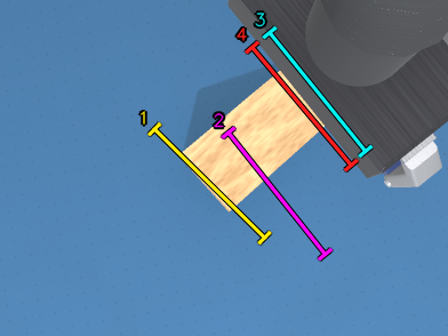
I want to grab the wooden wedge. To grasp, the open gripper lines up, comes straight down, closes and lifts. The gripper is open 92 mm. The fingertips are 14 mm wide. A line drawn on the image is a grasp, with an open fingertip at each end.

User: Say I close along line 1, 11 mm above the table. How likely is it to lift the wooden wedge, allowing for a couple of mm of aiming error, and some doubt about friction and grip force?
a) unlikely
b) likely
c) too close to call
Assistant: b
